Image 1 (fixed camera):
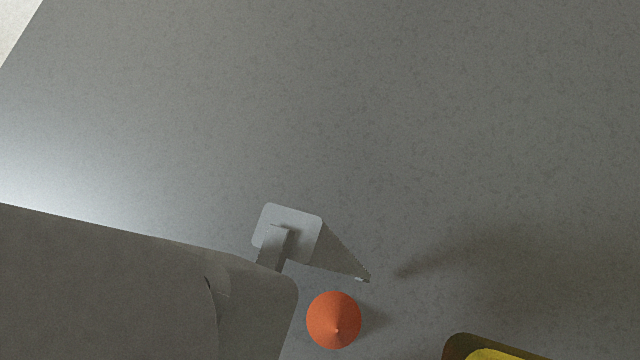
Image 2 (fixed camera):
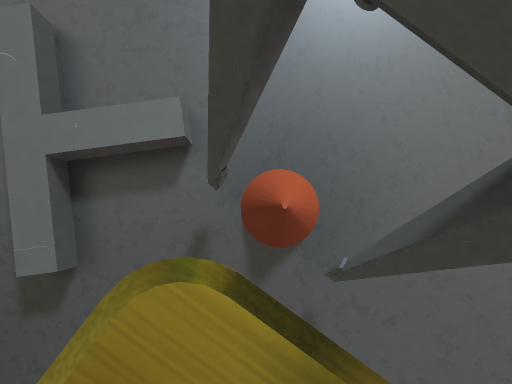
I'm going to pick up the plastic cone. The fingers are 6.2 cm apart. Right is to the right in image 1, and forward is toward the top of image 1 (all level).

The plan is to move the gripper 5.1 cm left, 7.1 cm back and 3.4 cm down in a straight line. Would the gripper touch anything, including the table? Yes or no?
Yes
